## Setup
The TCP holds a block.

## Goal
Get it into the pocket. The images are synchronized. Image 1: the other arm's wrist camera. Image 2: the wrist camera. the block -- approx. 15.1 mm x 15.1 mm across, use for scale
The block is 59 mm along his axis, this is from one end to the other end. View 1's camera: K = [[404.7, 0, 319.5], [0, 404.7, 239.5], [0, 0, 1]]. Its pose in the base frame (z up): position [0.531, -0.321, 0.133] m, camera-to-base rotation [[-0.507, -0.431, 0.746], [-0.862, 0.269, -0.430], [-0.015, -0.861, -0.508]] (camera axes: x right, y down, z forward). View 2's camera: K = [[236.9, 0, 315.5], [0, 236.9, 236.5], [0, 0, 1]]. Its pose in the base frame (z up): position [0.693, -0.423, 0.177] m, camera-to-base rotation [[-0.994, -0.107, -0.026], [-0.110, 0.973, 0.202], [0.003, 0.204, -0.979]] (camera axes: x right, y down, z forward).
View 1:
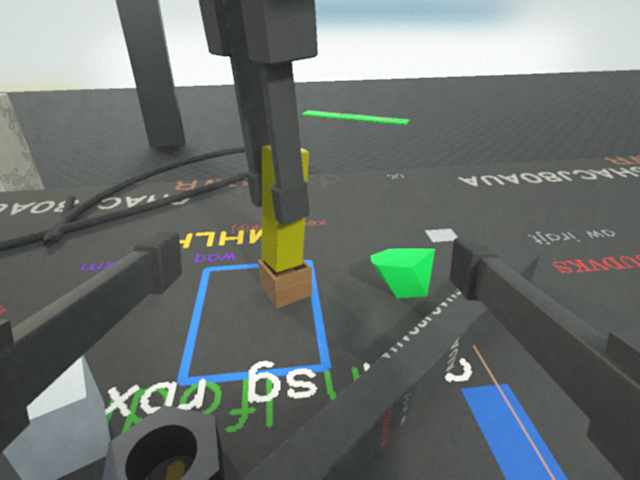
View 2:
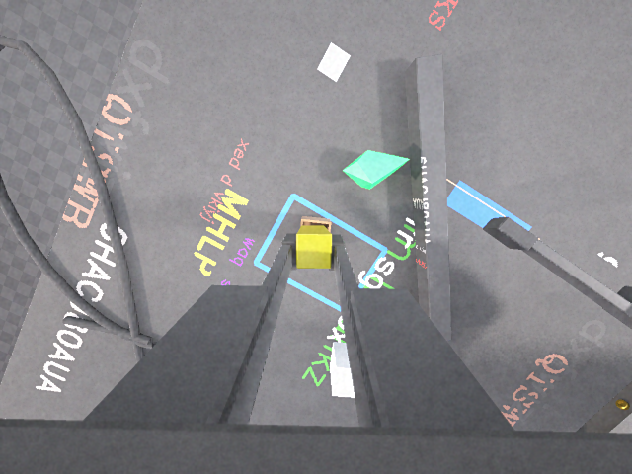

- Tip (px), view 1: [281, 261]
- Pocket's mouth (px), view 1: [284, 264]
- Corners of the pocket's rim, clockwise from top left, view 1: [261, 260], [291, 251], [307, 267], [276, 277]
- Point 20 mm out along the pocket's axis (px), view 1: [281, 229]
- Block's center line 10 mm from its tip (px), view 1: [282, 244]
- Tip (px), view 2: [312, 236]
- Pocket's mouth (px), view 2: [314, 235]
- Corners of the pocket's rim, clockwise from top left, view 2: [303, 221], [328, 224], [325, 249], [300, 246]
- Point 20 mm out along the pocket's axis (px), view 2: [314, 242]
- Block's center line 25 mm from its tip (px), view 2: [313, 241]
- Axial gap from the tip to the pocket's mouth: 1 mm
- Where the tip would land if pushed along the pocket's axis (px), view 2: [312, 236]
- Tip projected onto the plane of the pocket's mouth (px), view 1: [281, 263]

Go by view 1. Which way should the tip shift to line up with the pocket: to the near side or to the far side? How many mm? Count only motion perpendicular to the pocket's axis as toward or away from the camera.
1 mm to the near side

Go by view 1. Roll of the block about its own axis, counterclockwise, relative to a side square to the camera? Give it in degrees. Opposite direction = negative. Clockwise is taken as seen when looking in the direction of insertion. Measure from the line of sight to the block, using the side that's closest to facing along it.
32

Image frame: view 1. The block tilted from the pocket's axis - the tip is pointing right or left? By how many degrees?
5° left

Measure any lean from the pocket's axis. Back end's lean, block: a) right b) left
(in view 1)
a

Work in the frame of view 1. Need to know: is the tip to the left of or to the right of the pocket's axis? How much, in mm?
1 mm left

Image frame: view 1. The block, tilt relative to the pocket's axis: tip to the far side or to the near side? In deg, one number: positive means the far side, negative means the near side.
-2

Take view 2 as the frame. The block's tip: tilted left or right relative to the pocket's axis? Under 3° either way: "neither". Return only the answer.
neither
